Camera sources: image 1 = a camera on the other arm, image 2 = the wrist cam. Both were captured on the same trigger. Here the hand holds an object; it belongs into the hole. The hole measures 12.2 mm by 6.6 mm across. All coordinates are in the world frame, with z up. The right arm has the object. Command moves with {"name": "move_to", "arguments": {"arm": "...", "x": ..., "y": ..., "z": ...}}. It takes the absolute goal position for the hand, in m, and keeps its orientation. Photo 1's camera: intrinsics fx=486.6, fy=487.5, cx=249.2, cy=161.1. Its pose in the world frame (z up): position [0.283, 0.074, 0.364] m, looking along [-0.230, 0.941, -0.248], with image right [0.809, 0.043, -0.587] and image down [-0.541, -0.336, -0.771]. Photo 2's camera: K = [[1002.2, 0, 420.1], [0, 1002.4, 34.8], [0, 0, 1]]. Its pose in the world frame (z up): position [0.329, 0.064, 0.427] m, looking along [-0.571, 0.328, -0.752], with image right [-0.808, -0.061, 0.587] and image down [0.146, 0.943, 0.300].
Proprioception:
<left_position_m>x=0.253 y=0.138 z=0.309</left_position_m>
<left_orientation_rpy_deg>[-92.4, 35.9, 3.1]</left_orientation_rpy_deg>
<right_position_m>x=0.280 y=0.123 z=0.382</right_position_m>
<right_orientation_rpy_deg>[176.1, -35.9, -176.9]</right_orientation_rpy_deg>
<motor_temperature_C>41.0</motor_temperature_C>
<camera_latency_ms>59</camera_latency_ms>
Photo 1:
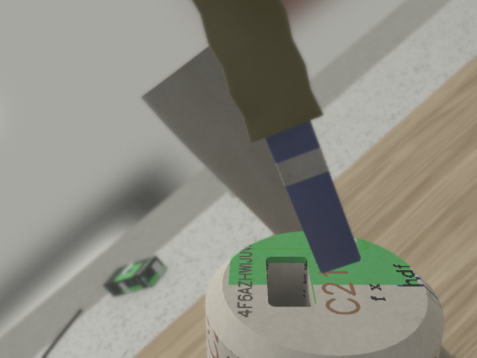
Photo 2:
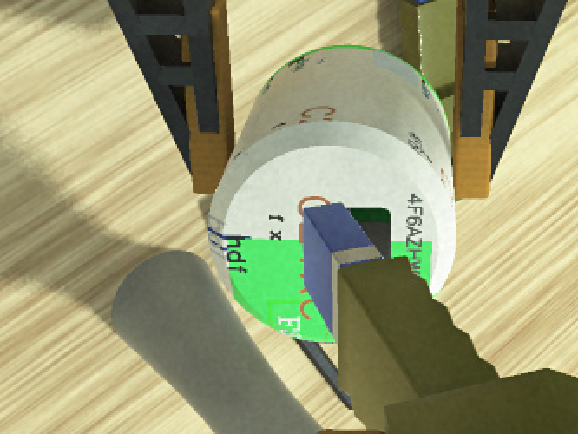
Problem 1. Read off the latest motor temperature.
41.0 C
